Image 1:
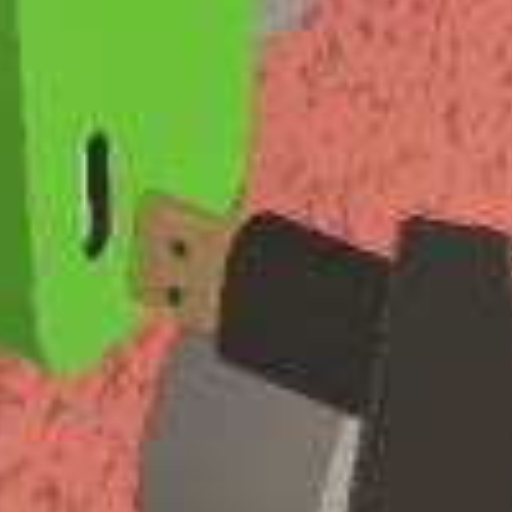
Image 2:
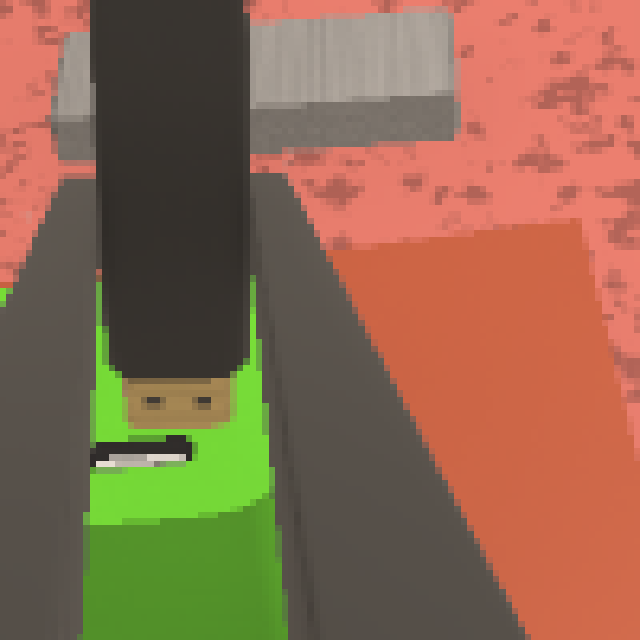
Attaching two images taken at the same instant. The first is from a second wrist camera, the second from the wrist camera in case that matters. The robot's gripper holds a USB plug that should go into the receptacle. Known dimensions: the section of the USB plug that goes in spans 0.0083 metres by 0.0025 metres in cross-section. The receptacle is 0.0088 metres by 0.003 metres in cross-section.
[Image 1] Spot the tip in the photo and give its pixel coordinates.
(139, 243)
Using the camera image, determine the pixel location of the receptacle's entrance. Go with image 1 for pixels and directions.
(96, 196)
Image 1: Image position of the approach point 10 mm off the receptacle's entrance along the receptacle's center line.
(242, 242)
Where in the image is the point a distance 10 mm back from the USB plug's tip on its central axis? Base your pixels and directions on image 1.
(282, 302)
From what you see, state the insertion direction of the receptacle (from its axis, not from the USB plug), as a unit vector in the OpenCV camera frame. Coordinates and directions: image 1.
[-0.93, -0.29, 0.23]
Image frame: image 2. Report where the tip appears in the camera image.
(179, 418)
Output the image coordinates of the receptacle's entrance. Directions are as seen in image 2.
(139, 453)
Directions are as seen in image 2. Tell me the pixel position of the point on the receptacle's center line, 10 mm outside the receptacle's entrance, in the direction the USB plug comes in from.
(121, 365)
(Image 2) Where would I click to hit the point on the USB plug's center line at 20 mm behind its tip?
(174, 229)
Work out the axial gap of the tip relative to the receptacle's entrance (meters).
0.0022 m
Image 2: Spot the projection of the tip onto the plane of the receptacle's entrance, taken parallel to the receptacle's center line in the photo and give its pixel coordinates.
(182, 437)
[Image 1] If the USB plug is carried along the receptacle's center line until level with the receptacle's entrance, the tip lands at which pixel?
(107, 233)
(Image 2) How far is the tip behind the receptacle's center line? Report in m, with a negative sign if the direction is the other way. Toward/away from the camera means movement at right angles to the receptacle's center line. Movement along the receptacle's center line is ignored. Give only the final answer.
+0.0008
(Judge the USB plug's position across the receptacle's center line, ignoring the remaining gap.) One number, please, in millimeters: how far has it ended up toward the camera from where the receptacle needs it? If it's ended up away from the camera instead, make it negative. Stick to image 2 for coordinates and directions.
-0.8 mm
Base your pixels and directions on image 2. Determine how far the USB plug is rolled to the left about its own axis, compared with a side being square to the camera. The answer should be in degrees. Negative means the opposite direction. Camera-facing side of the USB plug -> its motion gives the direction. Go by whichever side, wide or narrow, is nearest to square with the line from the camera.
0
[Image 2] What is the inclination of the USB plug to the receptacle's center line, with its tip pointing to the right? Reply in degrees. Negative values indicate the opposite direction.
-6
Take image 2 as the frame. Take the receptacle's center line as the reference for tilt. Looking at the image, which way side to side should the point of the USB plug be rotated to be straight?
Right
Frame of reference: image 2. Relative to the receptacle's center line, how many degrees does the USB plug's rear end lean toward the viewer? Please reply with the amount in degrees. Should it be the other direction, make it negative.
+1
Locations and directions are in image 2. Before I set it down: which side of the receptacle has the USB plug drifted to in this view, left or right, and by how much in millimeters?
Right, 3.5 millimeters
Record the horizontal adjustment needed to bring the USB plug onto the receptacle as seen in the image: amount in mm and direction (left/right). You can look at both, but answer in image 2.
3.5 mm left
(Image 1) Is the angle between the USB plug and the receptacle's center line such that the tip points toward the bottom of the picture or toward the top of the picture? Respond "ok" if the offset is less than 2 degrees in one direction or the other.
Up
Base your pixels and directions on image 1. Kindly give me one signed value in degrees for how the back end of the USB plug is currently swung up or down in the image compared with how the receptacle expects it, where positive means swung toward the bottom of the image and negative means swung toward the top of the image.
+5°
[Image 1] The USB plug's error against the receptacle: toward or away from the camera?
Away
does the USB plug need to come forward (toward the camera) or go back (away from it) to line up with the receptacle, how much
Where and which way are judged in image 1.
forward, 3.0 mm
